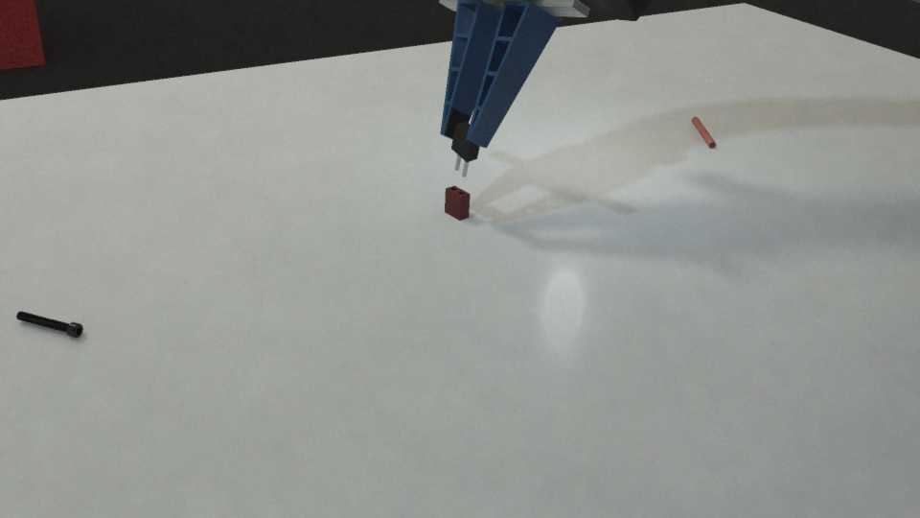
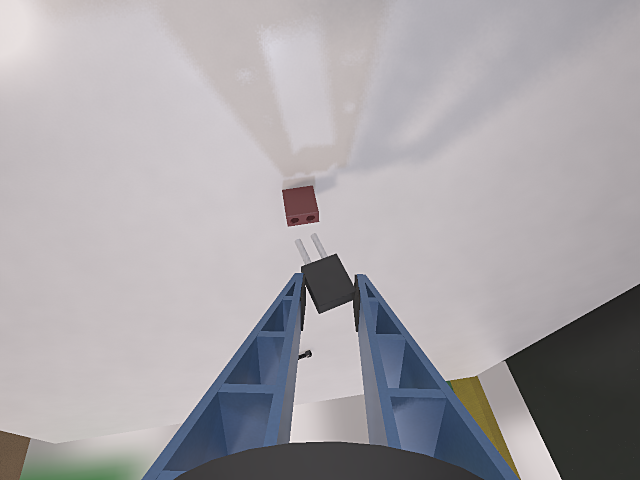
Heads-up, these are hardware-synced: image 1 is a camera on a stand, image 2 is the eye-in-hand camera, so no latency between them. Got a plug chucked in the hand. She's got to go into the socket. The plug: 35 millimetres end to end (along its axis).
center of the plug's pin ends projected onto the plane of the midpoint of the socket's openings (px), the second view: [301, 217]
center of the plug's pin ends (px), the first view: [460, 172]
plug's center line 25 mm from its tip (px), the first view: [466, 142]
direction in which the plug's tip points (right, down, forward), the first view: [-0.16, 0.73, 0.66]
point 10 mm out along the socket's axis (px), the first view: [458, 177]
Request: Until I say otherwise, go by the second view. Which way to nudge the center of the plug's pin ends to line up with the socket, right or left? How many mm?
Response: 0 mm
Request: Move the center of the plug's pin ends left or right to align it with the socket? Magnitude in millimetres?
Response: 0 mm
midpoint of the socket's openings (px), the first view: [457, 190]
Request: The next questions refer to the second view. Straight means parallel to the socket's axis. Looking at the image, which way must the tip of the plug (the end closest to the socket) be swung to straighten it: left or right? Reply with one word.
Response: right
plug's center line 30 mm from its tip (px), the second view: [332, 292]
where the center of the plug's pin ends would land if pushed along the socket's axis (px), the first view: [459, 189]
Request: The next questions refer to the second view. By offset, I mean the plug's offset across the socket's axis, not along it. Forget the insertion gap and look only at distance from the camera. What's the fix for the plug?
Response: Move it away from the camera.
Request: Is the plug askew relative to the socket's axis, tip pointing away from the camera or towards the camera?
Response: towards
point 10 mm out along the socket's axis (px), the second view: [306, 235]
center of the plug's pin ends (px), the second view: [305, 238]
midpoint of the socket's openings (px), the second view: [303, 219]
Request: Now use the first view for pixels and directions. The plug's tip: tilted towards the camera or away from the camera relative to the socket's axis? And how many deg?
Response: away, 12°
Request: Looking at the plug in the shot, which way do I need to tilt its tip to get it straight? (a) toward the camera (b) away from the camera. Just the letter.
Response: a
